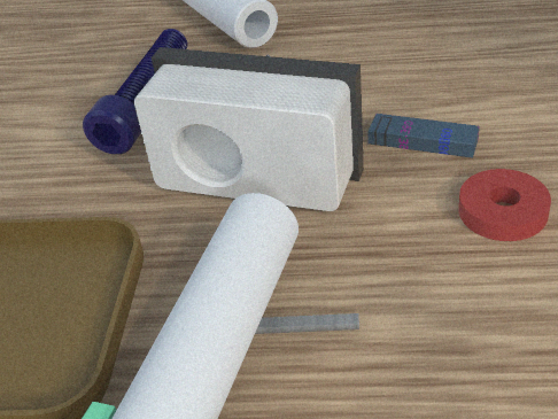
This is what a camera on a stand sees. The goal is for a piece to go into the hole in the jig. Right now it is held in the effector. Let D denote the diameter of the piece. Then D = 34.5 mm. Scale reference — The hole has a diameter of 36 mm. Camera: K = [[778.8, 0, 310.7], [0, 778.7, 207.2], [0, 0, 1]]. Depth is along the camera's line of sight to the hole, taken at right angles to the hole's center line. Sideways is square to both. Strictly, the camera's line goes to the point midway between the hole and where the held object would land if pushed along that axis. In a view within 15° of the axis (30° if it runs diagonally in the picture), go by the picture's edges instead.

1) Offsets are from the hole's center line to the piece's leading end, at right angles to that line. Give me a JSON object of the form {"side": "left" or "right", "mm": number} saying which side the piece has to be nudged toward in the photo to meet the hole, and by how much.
{"side": "left", "mm": 39.1}
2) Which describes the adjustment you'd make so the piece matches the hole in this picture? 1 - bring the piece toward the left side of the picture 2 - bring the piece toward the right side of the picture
1
